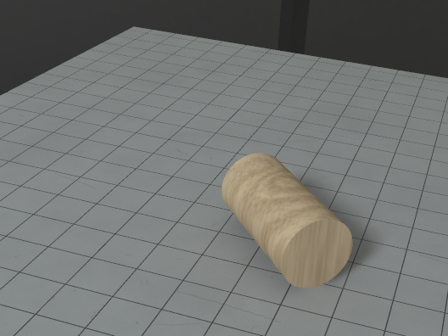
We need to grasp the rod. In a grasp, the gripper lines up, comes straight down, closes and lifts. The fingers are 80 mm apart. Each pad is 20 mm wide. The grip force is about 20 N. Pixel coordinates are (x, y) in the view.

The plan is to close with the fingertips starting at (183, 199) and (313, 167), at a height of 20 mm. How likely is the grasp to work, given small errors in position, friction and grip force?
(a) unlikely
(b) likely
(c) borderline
c
